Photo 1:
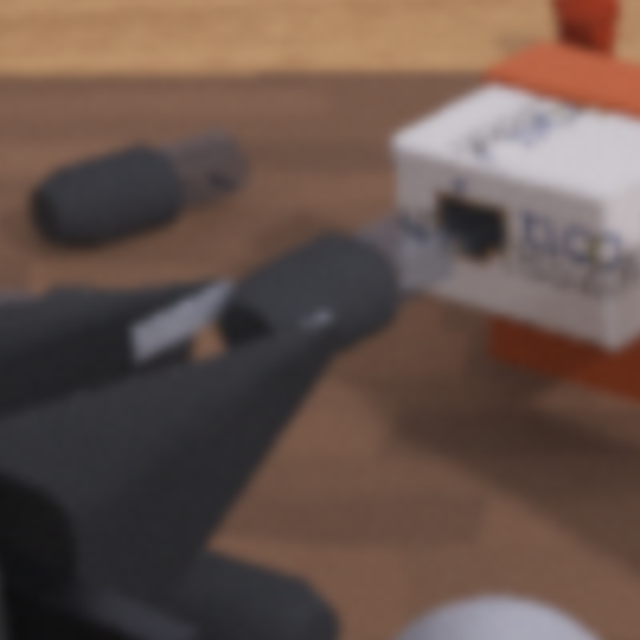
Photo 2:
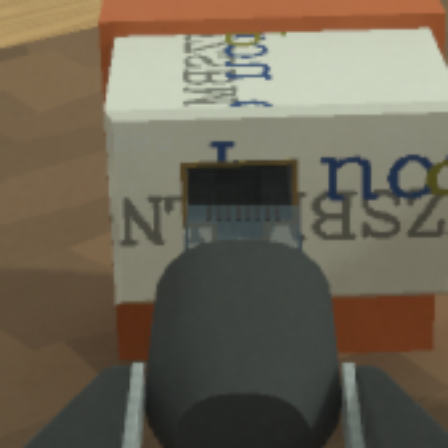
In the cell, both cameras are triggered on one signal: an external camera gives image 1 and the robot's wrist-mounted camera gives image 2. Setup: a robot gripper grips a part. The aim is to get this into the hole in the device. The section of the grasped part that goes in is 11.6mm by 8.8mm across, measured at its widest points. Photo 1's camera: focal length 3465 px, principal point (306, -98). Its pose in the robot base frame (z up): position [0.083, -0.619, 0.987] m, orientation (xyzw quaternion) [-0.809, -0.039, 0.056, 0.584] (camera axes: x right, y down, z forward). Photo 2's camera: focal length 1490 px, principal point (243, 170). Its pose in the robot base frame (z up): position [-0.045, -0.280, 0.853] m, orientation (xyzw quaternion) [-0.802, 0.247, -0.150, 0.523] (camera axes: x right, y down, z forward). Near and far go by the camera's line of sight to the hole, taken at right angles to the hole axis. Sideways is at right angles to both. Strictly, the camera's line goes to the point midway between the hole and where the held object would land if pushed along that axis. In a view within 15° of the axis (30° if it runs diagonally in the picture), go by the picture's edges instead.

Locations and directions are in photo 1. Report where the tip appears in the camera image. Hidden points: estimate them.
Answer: (424, 244)

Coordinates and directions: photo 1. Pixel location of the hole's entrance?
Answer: (471, 223)

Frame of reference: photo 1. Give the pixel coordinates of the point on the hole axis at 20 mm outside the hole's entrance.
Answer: (387, 270)

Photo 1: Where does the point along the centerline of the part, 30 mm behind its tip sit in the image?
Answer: (286, 317)

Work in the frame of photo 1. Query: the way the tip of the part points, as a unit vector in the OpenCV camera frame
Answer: [0.66, -0.27, 0.71]

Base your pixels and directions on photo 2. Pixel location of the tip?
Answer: (243, 232)

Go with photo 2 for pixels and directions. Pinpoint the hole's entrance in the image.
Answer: (240, 194)

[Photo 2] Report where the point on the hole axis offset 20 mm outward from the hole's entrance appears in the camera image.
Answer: (245, 279)

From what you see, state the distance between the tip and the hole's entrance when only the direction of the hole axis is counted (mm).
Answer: 11.4 mm

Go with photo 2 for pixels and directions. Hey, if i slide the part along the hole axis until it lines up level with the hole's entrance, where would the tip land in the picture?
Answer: (240, 186)

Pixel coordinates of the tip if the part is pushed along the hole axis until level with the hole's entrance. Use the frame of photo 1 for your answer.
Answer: (471, 217)

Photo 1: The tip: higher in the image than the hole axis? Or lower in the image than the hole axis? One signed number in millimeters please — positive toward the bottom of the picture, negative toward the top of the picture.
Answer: -0.7

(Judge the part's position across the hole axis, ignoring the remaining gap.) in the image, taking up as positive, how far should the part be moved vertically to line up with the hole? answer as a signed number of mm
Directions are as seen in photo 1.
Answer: -0.7 mm

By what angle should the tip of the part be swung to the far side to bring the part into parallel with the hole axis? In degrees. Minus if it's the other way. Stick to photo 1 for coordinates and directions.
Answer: 1

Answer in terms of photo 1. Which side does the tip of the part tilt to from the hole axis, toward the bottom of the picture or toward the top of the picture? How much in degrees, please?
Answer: down, 1 deg

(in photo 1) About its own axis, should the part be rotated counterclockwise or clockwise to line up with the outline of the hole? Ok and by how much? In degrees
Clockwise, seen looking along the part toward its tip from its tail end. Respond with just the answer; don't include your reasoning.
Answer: counterclockwise, 1 deg
